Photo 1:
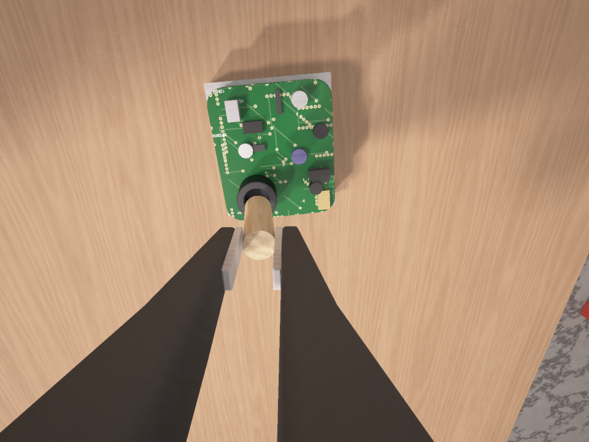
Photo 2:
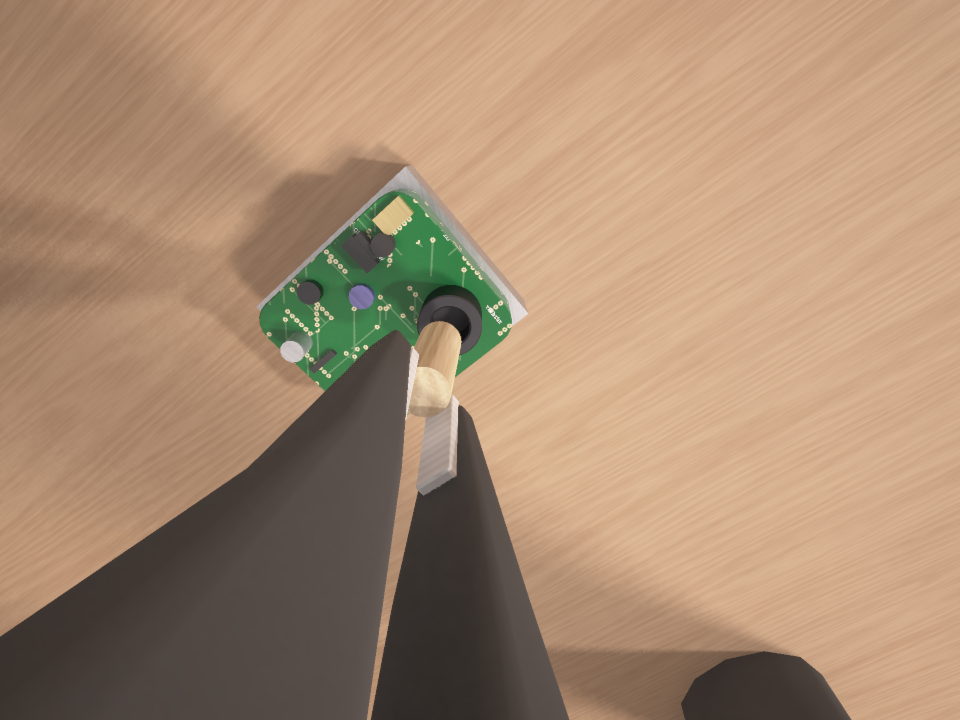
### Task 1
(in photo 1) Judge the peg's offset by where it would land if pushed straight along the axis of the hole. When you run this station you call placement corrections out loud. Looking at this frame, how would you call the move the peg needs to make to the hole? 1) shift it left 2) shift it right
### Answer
1
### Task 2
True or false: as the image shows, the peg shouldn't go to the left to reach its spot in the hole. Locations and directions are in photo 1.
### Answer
False
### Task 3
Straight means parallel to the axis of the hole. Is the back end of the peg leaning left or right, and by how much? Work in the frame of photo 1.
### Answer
Right, 3°
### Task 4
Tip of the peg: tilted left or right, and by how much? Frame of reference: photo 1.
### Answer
Left by 3°
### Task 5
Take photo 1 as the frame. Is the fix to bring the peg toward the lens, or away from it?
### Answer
Away from the lens, 1.6 mm.
